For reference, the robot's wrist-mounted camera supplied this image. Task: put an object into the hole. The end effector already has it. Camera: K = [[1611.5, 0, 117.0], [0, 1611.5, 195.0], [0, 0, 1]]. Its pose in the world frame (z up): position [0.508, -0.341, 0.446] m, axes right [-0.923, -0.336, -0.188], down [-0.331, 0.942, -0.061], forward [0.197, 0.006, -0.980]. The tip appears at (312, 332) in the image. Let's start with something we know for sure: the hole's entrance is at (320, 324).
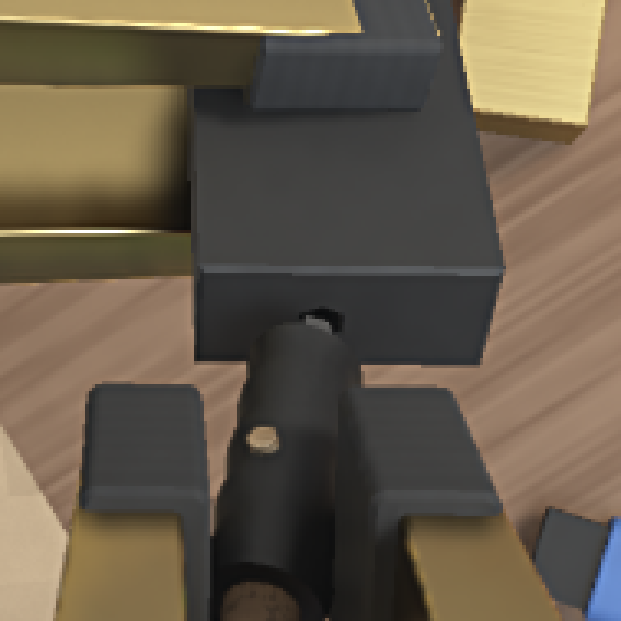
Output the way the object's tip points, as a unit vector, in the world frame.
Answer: [0.15, -0.62, -0.77]
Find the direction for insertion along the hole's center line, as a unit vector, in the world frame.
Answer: [0.36, -0.68, -0.64]
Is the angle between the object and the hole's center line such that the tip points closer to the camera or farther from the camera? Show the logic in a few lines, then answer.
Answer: If it were straight, the object would be seen about 51° from end-on
It's seen about 42° from end-on
Its back end leans 51 - 42 = 9° closer to the camera, so its tip points farther from the camera
Answer: Farther
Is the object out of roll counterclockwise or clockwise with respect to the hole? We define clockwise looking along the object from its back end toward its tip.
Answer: Counterclockwise
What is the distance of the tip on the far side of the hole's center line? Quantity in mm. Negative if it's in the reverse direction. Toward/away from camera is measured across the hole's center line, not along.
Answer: -1.3
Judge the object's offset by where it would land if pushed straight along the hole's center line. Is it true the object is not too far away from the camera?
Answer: Yes
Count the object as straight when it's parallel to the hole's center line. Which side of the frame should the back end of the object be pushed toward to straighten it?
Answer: Right
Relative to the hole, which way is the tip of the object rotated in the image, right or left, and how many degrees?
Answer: Right, 10 degrees
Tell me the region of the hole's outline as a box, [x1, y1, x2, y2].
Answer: [298, 309, 342, 338]
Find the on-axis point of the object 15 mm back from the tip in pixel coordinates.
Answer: (290, 454)
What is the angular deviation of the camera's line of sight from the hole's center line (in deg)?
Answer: 51
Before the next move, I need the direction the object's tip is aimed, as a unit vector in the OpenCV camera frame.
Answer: [0.21, -0.59, 0.78]
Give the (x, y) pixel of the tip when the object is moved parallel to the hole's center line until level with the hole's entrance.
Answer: (311, 315)
